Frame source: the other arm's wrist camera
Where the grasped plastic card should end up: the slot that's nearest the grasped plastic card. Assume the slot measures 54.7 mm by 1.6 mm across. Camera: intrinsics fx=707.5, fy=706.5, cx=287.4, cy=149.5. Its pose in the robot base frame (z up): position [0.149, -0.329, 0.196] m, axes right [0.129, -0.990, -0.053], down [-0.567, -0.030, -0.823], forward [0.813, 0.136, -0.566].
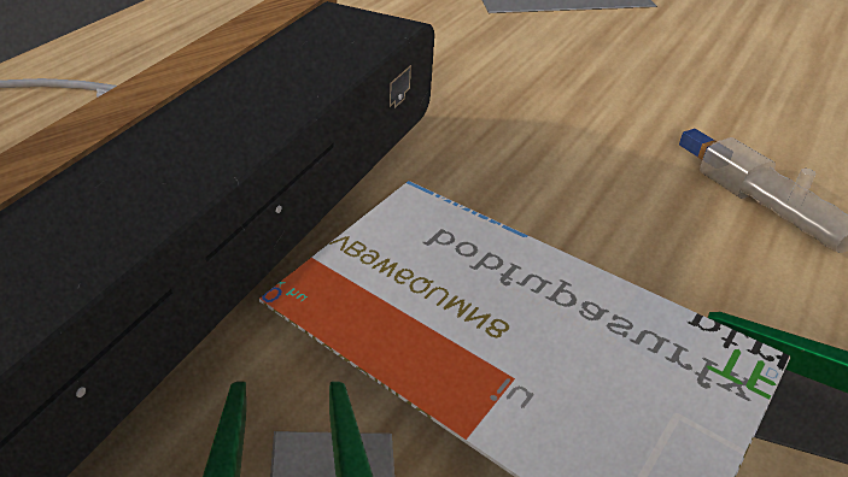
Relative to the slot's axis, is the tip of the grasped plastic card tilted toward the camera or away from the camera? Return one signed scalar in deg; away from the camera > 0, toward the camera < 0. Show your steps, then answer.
If it were straight, the grasped plastic card would be seen about 66° from end-on
It's seen about 60° from end-on
Its rear end leans 66 - 60 = 6° toward the camera, so its tip points away from the camera
Answer: 6
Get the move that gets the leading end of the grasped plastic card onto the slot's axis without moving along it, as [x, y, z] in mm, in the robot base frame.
[3.3, -1.8, 0.2]
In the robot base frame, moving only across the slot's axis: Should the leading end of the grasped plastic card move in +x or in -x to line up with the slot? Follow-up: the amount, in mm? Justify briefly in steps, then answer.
Move down in the image ≈ -2.8 mm, along [-0.63, 0.34, -0.70]
Move away from the camera ≈ 2.5 mm, along [0.62, -0.33, -0.72]
x: -2.8 × -0.63 + 2.5 × 0.62 = 3.3 mm
Answer: 3.3 mm +x
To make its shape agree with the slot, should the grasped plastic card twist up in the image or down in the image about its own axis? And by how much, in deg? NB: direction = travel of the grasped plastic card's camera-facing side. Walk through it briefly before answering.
Across its tip, its midline runs from (263, 296) to (404, 184)
Matched to the slot, that would run from (263, 296) to (404, 184)
So it's rolled about 0°
Answer: 0 deg
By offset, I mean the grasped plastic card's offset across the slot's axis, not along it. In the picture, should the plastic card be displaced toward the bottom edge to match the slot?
No
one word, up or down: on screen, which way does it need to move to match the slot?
up
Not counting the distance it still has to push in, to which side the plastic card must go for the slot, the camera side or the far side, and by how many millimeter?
To the far side, 2.5 mm.
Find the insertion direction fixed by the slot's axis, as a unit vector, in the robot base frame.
[0.47, 0.88, 0.00]
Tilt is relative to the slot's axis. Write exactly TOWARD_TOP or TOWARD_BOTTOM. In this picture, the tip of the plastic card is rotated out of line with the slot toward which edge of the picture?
TOWARD_TOP
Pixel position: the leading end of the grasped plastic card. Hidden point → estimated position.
(340, 235)
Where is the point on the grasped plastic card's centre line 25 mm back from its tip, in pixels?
(429, 284)
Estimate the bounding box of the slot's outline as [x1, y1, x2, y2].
[208, 144, 333, 261]
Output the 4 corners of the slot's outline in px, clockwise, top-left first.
(208, 256), (333, 144), (333, 148), (209, 261)
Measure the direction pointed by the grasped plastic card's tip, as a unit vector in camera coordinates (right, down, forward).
[-0.72, -0.35, 0.59]
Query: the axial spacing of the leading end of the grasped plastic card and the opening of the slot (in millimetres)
21.2
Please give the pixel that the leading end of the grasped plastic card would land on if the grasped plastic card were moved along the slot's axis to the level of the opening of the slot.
(268, 205)
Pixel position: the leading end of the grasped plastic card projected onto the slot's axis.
(348, 225)
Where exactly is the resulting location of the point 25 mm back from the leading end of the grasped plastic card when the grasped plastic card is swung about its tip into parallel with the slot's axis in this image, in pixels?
(438, 275)
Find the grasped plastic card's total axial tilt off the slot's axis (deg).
8
